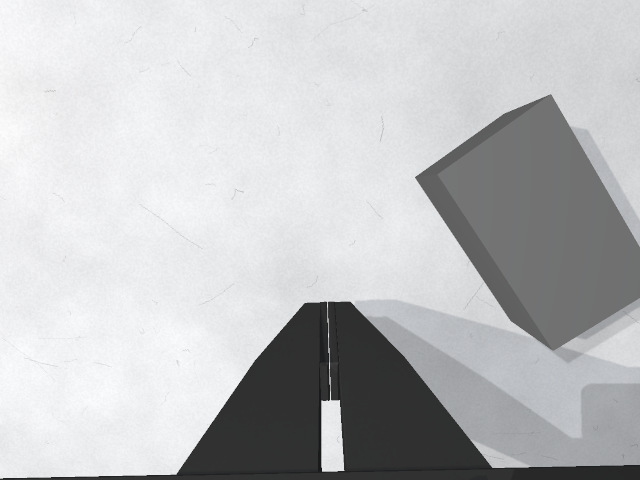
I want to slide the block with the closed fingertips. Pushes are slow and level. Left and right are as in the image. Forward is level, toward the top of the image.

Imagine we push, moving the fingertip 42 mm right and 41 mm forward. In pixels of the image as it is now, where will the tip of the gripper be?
[470, 185]

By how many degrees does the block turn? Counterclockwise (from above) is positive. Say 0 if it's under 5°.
-26

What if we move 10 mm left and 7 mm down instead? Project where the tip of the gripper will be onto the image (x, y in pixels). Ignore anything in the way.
[298, 309]
